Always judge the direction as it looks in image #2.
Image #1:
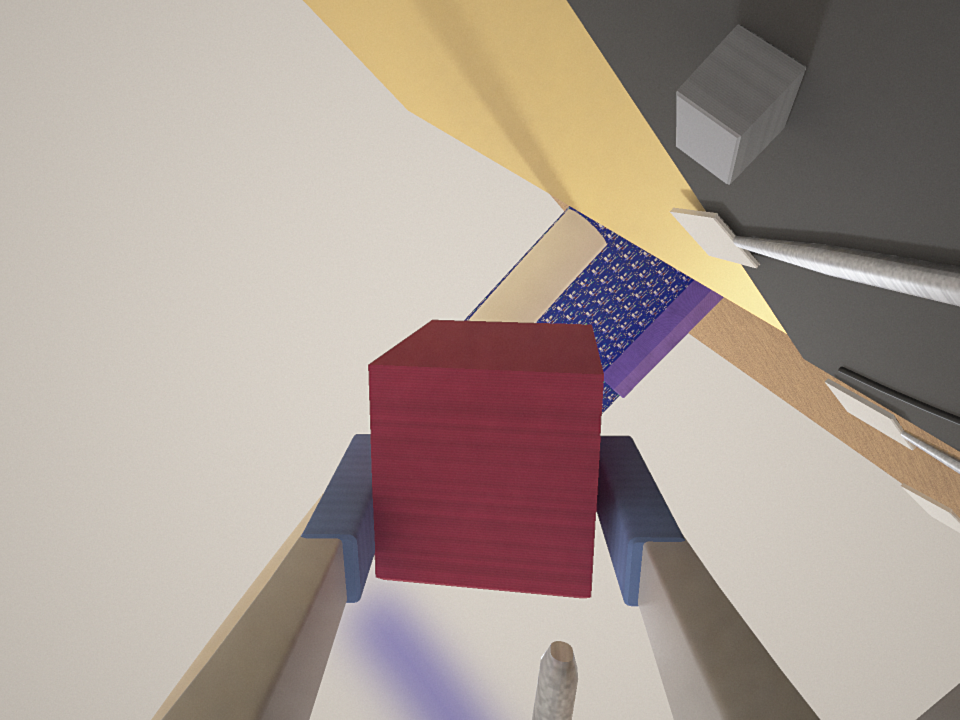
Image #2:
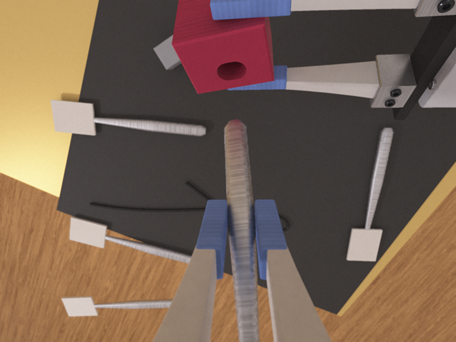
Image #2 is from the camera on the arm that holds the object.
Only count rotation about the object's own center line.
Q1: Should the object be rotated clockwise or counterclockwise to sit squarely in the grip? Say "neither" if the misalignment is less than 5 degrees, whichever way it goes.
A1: clockwise
